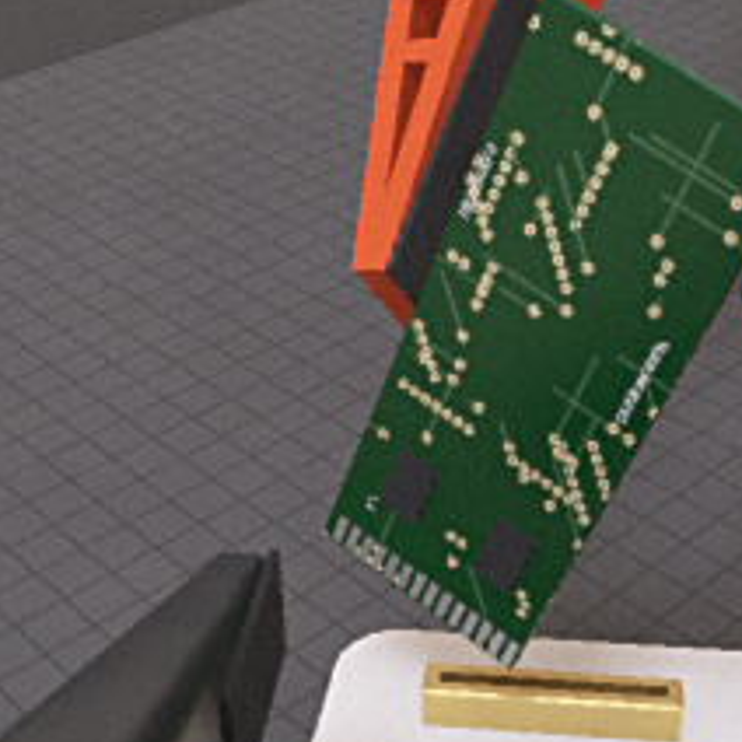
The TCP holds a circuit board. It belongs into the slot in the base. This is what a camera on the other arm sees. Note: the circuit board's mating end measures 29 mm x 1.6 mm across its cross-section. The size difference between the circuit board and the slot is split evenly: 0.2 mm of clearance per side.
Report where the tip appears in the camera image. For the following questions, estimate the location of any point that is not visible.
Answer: (417, 598)

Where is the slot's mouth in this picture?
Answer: (552, 684)

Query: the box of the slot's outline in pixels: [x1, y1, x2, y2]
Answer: [437, 671, 667, 697]

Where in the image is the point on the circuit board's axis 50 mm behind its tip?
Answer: (590, 243)

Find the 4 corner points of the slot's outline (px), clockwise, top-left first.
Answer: (439, 671), (667, 686), (667, 697), (437, 681)

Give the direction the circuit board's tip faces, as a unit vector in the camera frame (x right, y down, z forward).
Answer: [-0.37, 0.70, 0.61]

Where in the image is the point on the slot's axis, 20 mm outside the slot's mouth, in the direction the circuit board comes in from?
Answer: (557, 557)

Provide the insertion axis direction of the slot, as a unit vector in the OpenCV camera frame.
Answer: [0.01, 0.79, 0.62]

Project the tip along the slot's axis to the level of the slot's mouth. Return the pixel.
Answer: (421, 681)

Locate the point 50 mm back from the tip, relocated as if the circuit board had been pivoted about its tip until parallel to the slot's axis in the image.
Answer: (400, 198)

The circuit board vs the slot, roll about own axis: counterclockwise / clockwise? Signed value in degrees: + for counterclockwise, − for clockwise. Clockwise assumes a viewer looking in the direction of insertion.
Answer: -25

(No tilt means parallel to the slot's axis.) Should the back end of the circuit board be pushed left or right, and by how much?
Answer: Left, 22°

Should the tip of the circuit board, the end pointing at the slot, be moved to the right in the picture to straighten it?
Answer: Yes

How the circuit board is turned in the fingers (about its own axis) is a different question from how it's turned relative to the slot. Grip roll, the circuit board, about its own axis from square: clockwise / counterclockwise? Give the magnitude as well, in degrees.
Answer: counterclockwise, 4 degrees

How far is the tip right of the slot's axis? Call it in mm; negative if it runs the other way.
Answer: -16.8

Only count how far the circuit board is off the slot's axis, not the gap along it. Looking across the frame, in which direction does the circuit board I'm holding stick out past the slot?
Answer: To the left.

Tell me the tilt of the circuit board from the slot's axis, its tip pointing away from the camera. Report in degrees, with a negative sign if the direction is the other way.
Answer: 3

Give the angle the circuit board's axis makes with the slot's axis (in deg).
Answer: 22 degrees
